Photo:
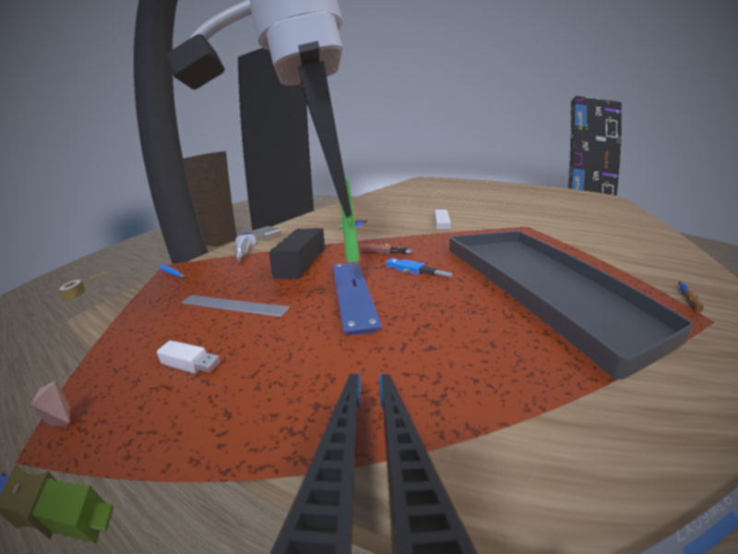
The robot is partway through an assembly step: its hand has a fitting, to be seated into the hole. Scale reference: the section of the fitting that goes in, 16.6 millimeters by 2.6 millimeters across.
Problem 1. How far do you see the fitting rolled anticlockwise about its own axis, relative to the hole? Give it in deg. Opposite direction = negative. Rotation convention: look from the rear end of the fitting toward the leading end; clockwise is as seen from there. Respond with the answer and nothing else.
0
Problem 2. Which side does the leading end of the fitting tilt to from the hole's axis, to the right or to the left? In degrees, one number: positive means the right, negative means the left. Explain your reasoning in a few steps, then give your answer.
Leading end at (353, 265)
30 mm back along its center line: (349, 230)
If it were straight, that would be at (351, 230)
The difference has a component of 1.8 px to the left
At about 1.23 px/mm, that's 1.8 / 1.23 = 1.5 mm
Its rear end leans asin(1.5 / 30) = 3° that way, so its leading end points to the right
Answer: 3
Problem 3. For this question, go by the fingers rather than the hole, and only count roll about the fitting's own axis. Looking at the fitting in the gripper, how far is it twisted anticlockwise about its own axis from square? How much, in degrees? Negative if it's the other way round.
0
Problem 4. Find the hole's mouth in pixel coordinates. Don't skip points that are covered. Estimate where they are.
(354, 282)
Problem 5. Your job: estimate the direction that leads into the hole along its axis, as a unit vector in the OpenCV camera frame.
[0.04, 0.92, 0.39]
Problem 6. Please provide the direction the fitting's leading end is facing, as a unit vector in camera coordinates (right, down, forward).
[0.09, 0.92, 0.37]
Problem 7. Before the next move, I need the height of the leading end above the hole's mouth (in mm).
15.3
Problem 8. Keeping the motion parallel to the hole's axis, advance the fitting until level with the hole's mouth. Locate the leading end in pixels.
(354, 281)
